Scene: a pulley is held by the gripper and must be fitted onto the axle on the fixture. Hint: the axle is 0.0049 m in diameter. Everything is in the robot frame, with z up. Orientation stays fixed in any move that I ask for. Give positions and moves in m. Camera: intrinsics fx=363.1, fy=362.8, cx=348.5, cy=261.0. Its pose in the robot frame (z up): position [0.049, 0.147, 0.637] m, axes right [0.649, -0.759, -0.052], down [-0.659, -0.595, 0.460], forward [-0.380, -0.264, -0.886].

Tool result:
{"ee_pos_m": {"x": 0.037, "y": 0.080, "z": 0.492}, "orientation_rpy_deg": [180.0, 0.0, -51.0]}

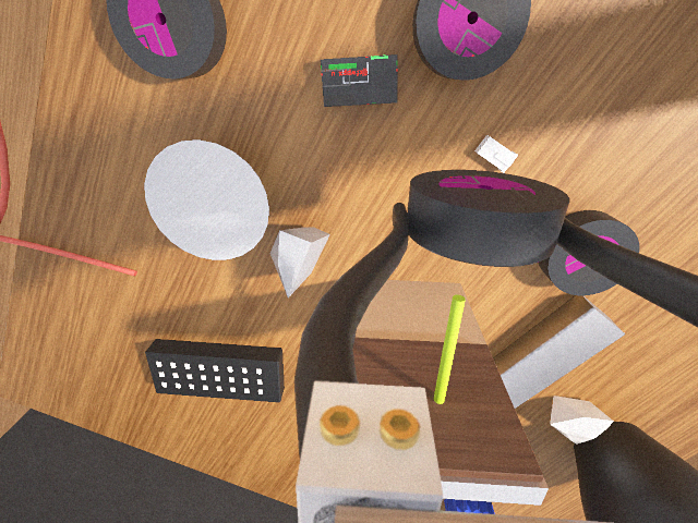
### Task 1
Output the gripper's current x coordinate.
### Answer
0.037

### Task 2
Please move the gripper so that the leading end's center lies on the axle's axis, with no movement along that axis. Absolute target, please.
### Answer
{"x": 0.033, "y": 0.085, "z": 0.505}

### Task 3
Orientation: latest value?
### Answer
[180.0, 0.0, -51.0]

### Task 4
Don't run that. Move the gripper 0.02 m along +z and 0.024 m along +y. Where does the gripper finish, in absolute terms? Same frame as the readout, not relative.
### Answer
{"x": 0.037, "y": 0.104, "z": 0.512}
